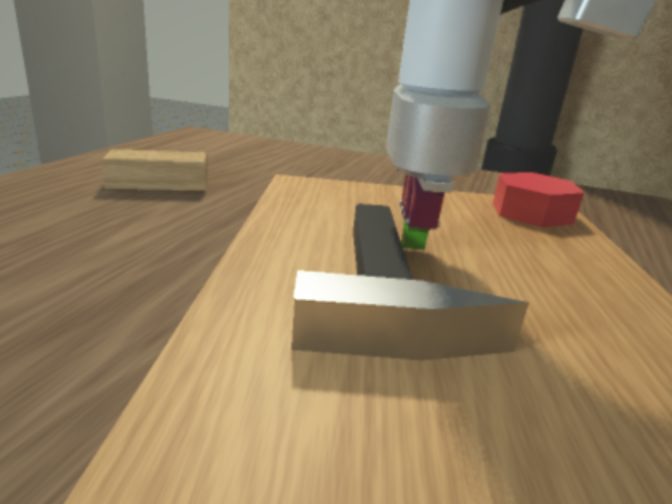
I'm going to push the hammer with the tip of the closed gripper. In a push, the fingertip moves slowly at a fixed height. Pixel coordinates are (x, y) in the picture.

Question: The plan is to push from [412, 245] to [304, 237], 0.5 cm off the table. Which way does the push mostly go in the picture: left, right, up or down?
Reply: left

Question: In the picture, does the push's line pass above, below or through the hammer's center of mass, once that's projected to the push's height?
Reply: Above it

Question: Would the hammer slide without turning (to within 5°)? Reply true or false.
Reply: false
